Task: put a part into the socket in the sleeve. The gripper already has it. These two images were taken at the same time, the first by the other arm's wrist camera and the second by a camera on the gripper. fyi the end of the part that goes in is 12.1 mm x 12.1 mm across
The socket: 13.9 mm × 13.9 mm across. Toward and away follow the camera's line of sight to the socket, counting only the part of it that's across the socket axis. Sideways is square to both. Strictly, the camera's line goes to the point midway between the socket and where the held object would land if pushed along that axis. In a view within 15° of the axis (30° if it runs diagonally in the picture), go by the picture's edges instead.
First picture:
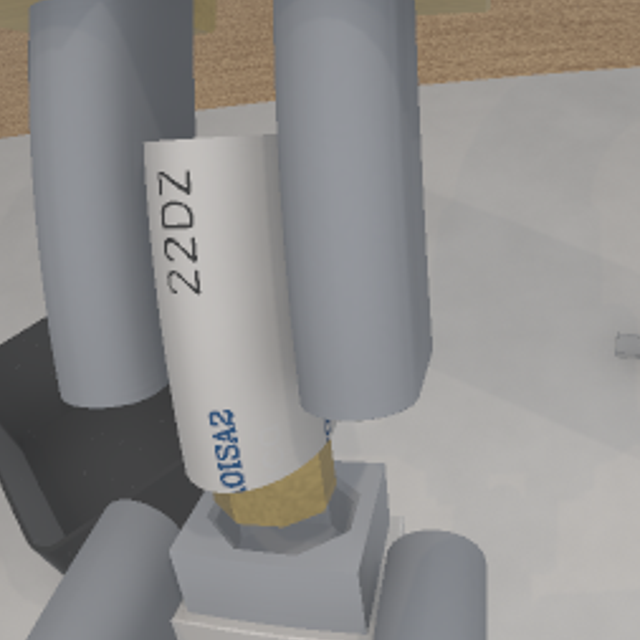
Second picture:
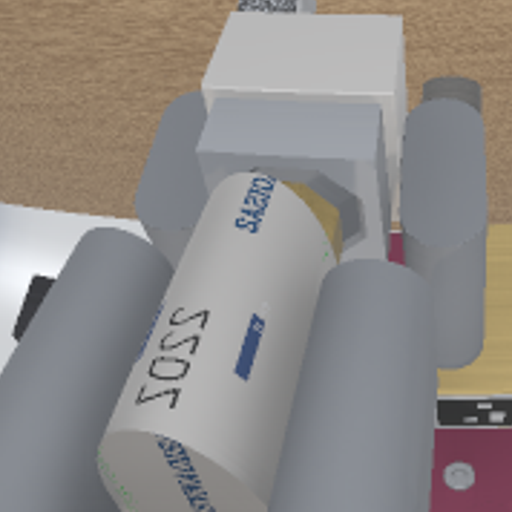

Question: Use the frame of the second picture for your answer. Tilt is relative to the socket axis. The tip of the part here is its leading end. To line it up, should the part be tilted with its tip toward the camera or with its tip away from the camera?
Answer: Tilt it 6° with its tip toward the camera.
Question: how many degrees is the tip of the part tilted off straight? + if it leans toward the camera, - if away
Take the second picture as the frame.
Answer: -6°
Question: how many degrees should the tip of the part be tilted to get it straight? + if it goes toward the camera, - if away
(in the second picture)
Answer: +6°
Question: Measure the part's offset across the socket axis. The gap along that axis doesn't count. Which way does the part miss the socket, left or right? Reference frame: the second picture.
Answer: left
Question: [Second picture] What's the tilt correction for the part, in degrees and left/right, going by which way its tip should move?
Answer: 4° left
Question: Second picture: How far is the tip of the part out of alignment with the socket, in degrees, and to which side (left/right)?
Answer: 4 degrees, right
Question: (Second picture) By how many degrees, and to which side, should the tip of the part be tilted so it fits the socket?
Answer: 4° to the left
